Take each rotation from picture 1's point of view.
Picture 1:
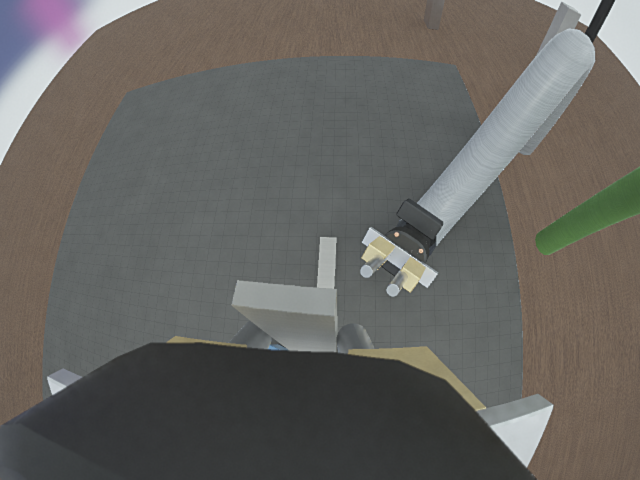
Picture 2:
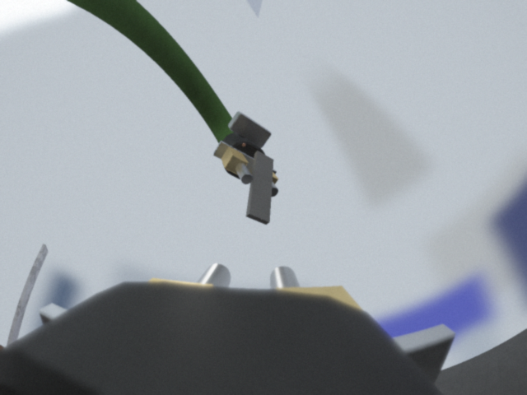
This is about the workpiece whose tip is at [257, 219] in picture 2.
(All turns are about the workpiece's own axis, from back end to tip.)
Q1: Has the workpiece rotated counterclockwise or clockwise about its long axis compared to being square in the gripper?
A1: Clockwise
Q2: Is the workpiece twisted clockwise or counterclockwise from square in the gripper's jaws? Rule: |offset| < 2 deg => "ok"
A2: Clockwise
